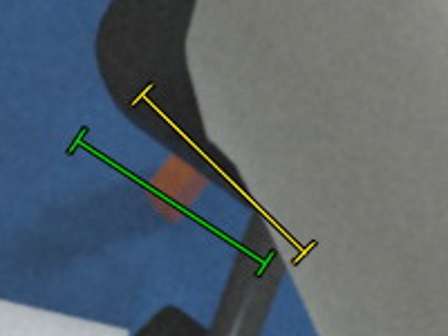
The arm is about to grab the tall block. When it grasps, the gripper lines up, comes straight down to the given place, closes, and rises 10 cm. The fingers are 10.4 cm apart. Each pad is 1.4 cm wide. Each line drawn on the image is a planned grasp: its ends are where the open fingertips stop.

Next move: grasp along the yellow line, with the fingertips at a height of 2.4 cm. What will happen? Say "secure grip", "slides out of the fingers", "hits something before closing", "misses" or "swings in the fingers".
secure grip
